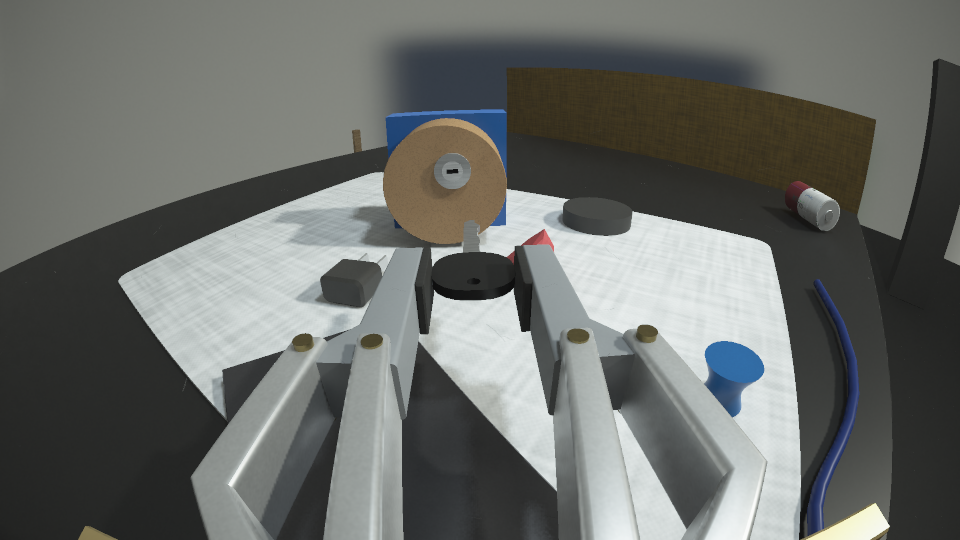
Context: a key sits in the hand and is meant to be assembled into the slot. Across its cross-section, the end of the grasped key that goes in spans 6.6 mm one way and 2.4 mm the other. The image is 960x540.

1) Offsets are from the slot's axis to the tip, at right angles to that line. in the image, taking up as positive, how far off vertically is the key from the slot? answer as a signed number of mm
-2 mm

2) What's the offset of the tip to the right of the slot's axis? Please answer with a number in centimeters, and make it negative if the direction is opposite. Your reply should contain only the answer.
1.2

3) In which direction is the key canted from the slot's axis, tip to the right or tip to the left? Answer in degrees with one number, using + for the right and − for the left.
0

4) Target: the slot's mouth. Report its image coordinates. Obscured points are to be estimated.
(452, 171)

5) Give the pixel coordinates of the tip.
(472, 222)

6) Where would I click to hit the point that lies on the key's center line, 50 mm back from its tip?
(473, 281)

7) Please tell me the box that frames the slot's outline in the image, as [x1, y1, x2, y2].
[446, 169, 458, 173]

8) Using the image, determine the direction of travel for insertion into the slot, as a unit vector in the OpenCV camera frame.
[-0.02, -0.46, 0.89]

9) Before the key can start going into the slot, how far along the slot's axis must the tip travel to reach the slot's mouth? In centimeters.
Can't tell exactly from nearly end-on: probably 6.6 to 9.2 cm. A side view would settle it.

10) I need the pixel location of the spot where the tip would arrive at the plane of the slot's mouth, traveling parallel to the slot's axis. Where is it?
(471, 174)
